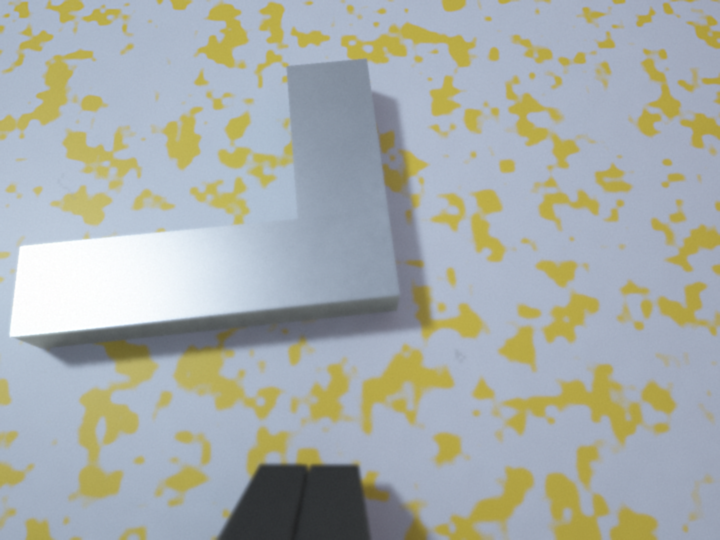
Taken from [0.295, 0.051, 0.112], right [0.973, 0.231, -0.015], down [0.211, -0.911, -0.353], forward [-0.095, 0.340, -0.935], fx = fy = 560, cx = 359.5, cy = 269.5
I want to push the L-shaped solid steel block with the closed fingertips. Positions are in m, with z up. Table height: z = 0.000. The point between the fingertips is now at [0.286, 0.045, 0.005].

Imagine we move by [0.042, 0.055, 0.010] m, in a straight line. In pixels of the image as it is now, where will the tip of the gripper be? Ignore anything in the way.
[597, 252]

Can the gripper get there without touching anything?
Yes.

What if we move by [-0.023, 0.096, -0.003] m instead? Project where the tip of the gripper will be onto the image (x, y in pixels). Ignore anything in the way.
[324, 66]
